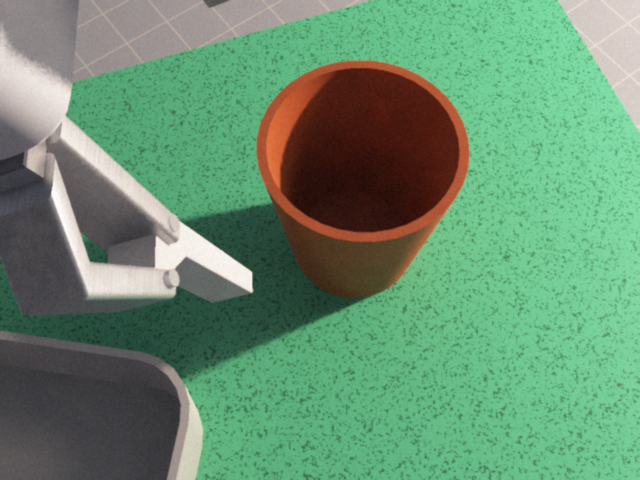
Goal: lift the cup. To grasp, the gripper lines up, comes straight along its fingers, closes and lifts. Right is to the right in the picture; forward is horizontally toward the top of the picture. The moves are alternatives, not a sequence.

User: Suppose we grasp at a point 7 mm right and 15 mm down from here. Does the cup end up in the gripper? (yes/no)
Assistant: no

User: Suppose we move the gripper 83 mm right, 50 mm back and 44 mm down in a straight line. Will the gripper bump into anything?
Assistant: Yes.

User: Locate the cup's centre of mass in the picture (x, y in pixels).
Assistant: (357, 201)

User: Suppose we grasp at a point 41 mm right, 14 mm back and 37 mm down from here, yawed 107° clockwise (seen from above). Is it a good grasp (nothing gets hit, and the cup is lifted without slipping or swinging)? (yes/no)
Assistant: yes

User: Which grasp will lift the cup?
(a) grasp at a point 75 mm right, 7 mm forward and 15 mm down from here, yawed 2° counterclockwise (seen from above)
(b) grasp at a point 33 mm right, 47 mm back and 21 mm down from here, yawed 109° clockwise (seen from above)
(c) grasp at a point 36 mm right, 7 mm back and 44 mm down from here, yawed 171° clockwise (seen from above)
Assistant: (c)

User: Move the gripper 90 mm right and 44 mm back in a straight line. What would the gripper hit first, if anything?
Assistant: Nothing
